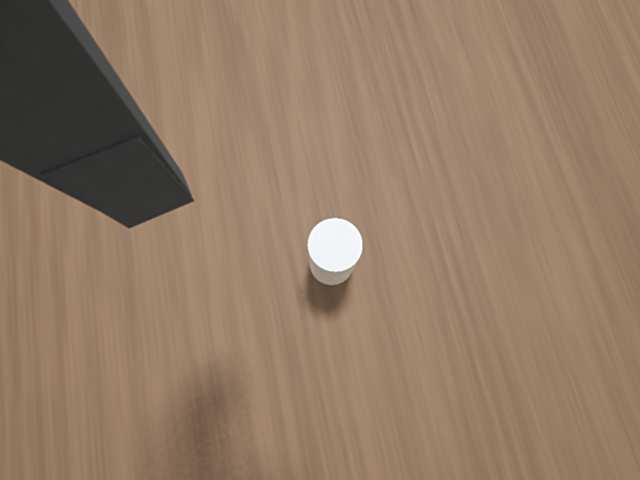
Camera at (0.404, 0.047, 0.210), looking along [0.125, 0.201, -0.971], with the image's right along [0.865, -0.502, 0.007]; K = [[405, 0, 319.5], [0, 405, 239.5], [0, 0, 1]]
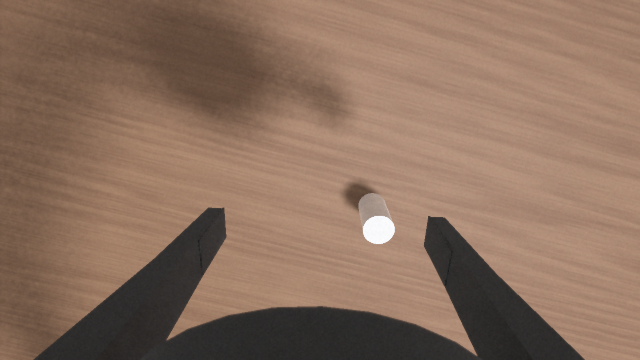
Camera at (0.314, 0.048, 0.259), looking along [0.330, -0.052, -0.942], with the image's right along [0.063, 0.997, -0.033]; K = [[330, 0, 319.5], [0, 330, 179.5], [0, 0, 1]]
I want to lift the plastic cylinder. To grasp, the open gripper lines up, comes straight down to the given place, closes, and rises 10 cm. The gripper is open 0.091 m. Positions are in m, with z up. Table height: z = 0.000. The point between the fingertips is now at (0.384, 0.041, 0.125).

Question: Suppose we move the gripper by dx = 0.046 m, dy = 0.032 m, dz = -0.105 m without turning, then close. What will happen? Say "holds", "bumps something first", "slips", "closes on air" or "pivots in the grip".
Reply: holds
